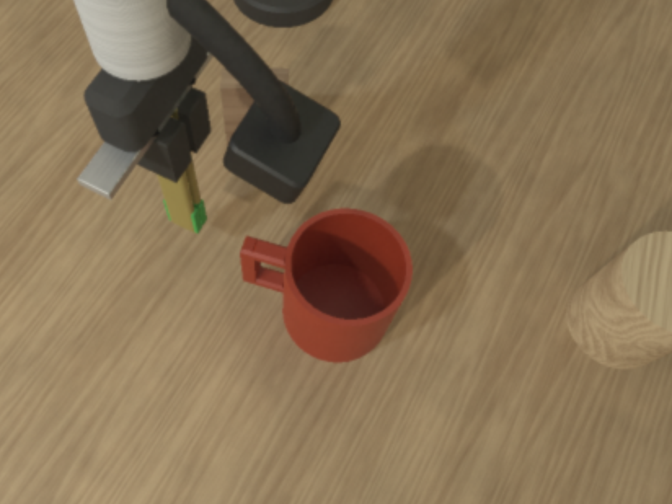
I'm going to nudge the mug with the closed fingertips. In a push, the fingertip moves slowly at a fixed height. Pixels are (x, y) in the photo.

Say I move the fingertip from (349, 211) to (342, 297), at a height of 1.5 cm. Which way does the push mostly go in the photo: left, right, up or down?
down

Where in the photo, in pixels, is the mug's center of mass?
(330, 290)

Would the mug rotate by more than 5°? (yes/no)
yes
